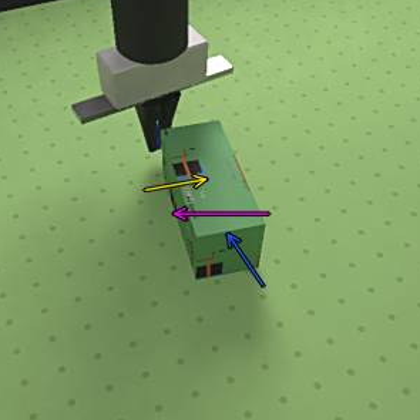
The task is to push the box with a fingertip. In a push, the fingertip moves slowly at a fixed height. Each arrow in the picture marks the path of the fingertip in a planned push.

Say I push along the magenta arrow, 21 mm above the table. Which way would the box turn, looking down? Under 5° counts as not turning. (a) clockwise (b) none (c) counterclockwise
a
